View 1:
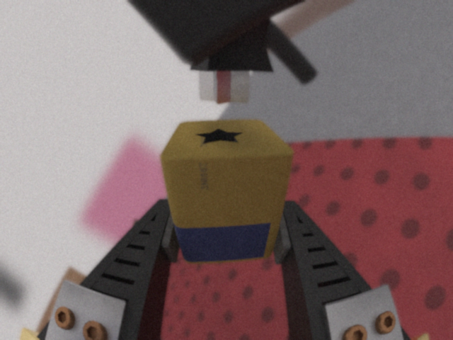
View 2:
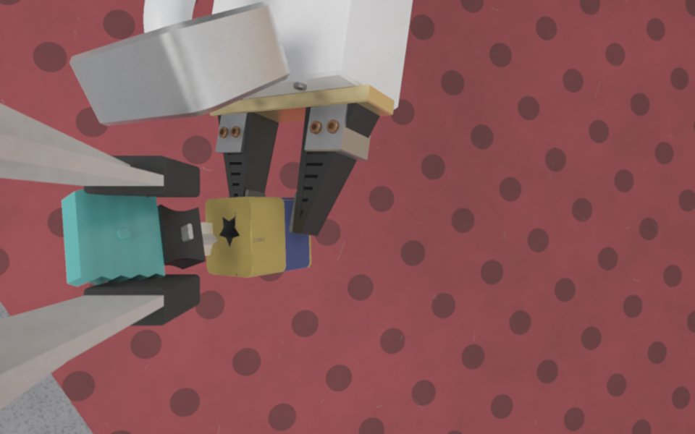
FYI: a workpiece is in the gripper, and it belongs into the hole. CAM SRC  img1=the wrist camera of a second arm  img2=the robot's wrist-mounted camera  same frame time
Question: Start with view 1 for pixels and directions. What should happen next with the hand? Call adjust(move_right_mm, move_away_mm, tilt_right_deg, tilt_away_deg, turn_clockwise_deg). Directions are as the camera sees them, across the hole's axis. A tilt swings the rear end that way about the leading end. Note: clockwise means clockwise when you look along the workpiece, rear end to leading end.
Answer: adjust(-1.5, -2.7, 0, 4, 15)
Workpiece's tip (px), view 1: (225, 99)
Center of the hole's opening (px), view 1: (219, 135)
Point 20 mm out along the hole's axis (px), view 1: (218, 45)
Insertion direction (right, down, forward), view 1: [0.01, 0.88, 0.47]
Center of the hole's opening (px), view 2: (229, 230)
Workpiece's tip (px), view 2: (208, 238)
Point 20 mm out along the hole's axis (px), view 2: (179, 233)
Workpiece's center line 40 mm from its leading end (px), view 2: (86, 237)
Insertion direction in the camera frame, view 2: [0.59, -0.02, 0.81]
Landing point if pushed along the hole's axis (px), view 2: (226, 237)
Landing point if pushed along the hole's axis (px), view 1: (225, 132)
